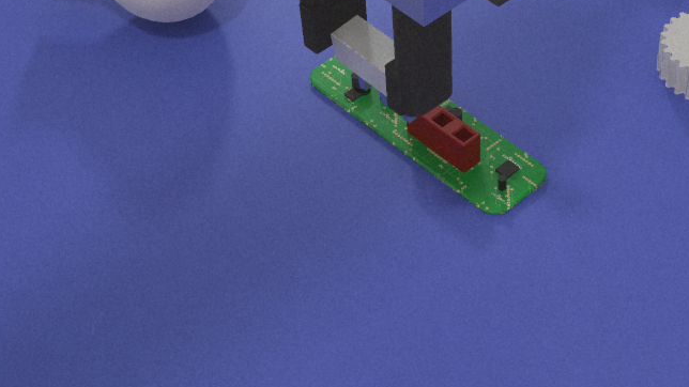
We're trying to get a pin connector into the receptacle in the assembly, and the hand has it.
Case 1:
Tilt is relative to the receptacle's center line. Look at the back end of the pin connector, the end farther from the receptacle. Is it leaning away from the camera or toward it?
Toward it
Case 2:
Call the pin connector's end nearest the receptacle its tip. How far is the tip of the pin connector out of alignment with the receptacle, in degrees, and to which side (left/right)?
4 degrees, right
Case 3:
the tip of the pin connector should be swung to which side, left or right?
left
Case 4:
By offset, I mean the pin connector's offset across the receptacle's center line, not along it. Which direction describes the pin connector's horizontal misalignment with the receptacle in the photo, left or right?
Left
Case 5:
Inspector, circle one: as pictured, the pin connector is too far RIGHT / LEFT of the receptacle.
Left
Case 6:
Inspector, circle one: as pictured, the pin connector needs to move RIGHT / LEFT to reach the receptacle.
Right
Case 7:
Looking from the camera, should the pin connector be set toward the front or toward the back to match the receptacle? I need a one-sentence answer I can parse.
It should be set toward the back.
